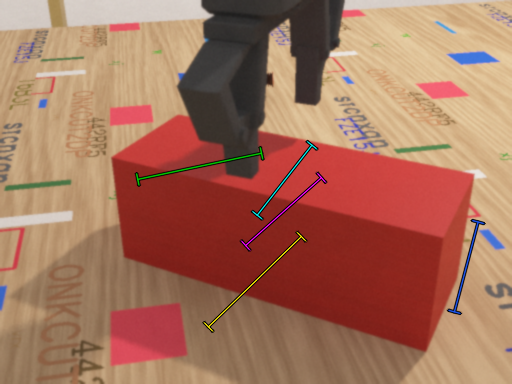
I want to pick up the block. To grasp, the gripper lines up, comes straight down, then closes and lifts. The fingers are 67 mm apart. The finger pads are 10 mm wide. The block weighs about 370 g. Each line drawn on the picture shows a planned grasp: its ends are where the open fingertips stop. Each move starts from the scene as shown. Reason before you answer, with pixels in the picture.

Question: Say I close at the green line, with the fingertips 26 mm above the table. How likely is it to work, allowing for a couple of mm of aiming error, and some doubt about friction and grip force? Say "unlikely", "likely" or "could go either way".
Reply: Open fingertips: (137, 179) and (261, 153)
Way in: clear.
The fingers overlap it by 26 mm from their tips.
They meet a corner or a slope.
That's too steep for friction to hold.
Answer: unlikely

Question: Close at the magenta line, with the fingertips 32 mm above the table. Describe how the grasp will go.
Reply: Open fingertips: (245, 245) and (321, 177)
Way in: clear.
The fingers overlap it by 21 mm from their tips.
Width at the pads: 53 mm
Once gripped, the pads press on it about 5° from head-on.
Weight: about 370 g
Center of mass: (286, 218), 2 mm horizontally from the middle of where it's gripped
The pads can hold that.
Answer: It's held firmly, and lifts cleanly.

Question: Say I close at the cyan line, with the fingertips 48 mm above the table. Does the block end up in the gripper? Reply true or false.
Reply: Open fingertips: (257, 215) and (311, 145)
Way in: clear.
The fingers overlap it by 5 mm from their tips.
Width at the pads: 54 mm
Once gripped, the pads press on it about 5° from head-on.
Weight: about 370 g
Center of mass: (286, 218), 1 mm horizontally from the middle of where it's gripped
The pads can hold that.
Answer: true
